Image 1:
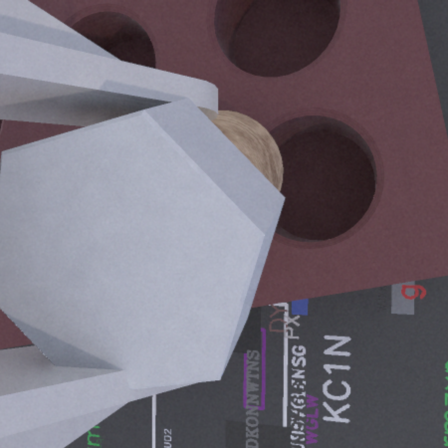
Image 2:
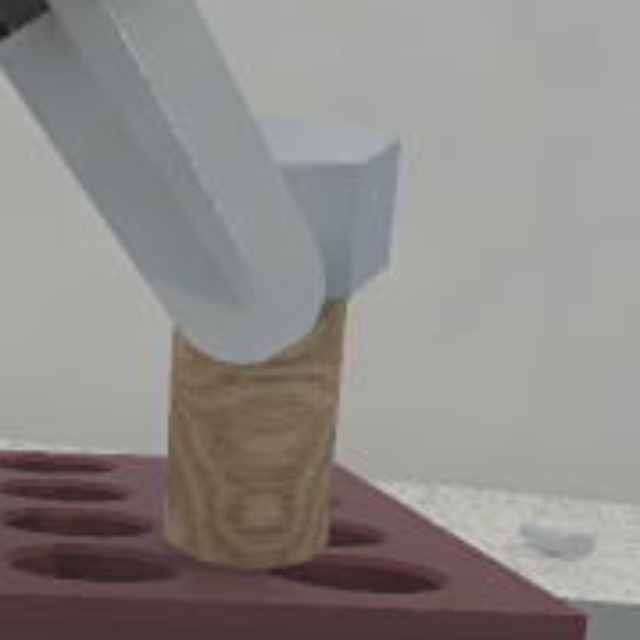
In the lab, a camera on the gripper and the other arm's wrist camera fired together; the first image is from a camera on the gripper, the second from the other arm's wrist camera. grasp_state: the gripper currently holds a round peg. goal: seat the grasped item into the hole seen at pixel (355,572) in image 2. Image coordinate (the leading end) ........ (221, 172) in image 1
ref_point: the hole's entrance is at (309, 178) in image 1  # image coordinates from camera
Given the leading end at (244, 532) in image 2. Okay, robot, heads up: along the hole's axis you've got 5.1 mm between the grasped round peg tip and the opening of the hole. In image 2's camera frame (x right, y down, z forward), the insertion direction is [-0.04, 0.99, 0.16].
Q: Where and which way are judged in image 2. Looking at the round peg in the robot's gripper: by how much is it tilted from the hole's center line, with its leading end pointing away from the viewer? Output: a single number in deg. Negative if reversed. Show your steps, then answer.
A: If it were straight, the round peg would be seen about 80° from end-on
It's seen about 65° from end-on
Its tail end leans 80 - 65 = 15° toward the viewer, so its leading end points away from the viewer
=> 15
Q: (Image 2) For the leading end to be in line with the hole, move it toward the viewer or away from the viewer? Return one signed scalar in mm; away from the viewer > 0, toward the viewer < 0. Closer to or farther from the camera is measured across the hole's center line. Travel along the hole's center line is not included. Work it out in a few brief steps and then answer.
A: Leading end at (244, 532), hole at (355, 572)
Gap along the axis ≈ 5.1 mm
Pushed straight in, it lands at (242, 561)
Its miss has a component of 1.4 px away from the viewer
Scale that way ≈ 1.13 px/mm
Offset = 1.4 / 1.13 = 1.2 mm
=> -1.2
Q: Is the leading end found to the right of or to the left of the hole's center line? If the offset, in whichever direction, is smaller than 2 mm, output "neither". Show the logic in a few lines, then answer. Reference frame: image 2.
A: Leading end at (244, 532), hole at (355, 572)
Gap along the axis ≈ 5.1 mm
Pushed straight in, it lands at (242, 561)
Its miss has a component of 113.4 px to the left
Scale that way ≈ 5.99 px/mm
Offset = 113.4 / 5.99 = 18.9 mm
=> left
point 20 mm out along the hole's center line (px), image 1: (300, 170)
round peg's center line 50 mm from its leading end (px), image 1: (152, 230)
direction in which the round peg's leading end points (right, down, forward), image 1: [0.31, -0.28, 0.91]
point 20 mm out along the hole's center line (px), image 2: (365, 455)
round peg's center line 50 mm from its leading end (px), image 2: (263, 248)
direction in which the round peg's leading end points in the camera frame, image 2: [0.01, 0.91, 0.41]
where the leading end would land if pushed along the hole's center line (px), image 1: (226, 173)
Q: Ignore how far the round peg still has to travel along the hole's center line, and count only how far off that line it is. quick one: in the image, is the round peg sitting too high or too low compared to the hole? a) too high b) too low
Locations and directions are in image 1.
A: a
